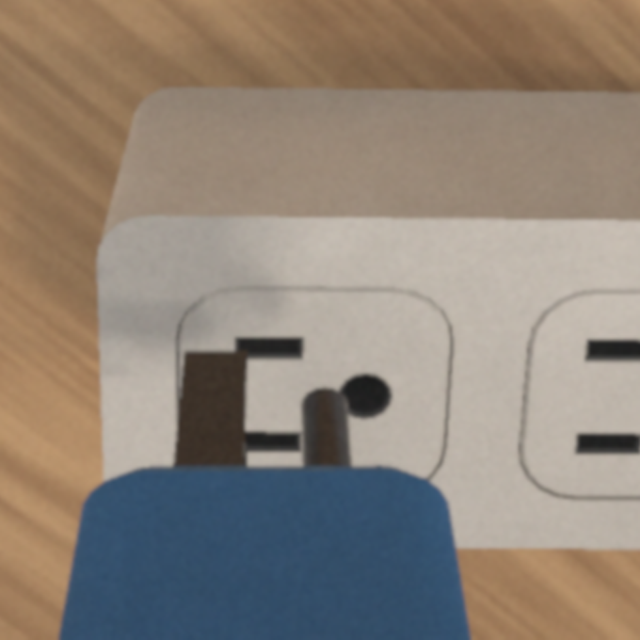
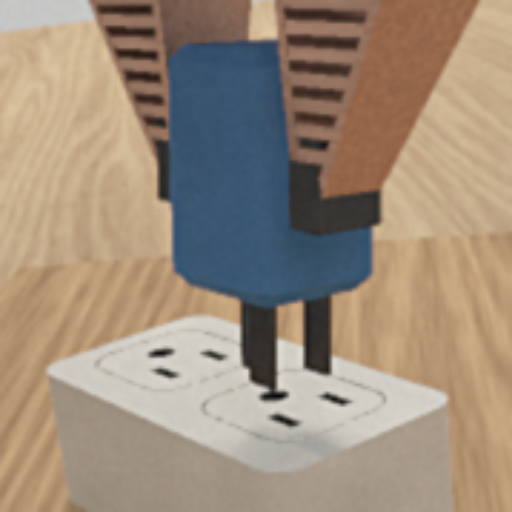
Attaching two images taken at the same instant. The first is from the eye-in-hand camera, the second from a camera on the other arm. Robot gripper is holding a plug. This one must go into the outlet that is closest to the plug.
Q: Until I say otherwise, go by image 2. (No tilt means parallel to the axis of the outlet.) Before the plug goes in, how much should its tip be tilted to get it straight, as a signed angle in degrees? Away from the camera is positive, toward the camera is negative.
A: +4°
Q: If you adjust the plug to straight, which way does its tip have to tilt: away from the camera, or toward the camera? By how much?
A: Away from the camera, 4 degrees
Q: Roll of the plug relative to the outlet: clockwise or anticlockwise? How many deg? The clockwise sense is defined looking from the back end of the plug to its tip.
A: 0°
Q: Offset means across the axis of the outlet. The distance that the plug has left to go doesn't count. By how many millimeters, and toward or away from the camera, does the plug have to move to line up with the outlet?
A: 9.0 mm away from the camera.
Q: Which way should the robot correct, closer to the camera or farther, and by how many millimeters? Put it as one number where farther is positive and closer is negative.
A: +9.0 mm
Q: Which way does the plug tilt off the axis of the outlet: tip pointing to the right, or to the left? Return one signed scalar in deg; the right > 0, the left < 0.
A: -5
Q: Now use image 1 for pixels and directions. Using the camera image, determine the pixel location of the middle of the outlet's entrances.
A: (313, 396)
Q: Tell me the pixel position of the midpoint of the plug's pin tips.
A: (266, 401)
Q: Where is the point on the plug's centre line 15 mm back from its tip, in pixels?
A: (265, 538)
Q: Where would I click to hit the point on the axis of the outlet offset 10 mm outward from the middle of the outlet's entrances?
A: (316, 465)
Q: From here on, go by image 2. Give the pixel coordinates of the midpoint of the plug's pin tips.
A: (273, 373)
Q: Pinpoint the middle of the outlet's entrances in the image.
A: (293, 403)
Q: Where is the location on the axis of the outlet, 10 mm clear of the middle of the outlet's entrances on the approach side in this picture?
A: (288, 354)
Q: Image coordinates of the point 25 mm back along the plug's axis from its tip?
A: (271, 240)
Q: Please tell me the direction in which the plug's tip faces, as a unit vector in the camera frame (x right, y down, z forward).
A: [-0.01, 0.96, 0.29]
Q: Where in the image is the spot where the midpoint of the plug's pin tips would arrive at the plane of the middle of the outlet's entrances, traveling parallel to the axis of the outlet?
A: (278, 422)
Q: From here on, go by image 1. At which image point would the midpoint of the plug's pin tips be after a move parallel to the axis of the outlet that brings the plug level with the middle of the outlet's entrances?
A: (267, 336)
